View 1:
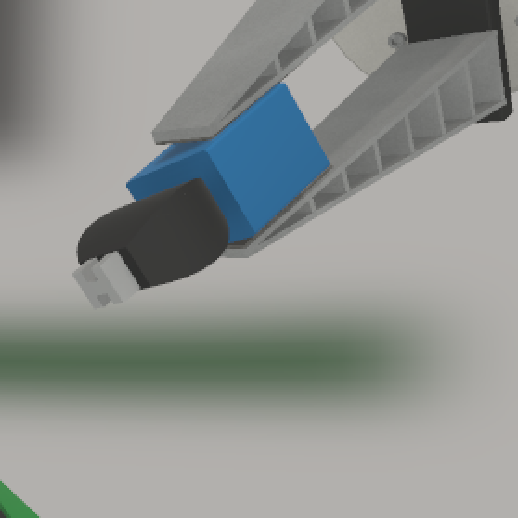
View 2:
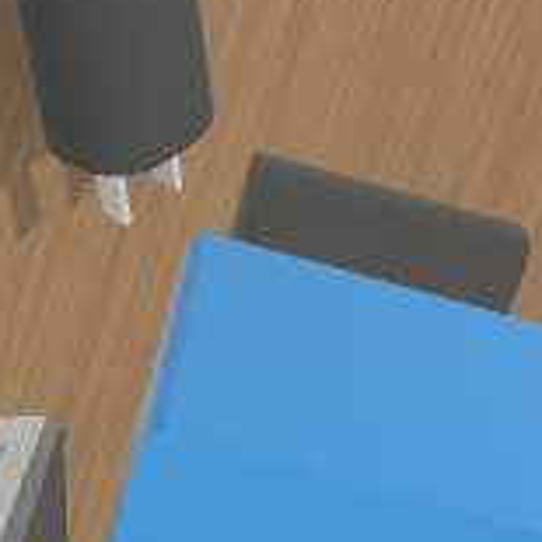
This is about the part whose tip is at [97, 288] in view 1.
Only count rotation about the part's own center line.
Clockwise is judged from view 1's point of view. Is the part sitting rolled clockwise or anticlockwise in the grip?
Anticlockwise

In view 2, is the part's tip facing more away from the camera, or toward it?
Away

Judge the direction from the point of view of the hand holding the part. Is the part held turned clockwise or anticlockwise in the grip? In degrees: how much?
16° clockwise

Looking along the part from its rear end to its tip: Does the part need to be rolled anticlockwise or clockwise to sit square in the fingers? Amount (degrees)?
16° anticlockwise

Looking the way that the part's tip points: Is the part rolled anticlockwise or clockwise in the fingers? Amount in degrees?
16° clockwise
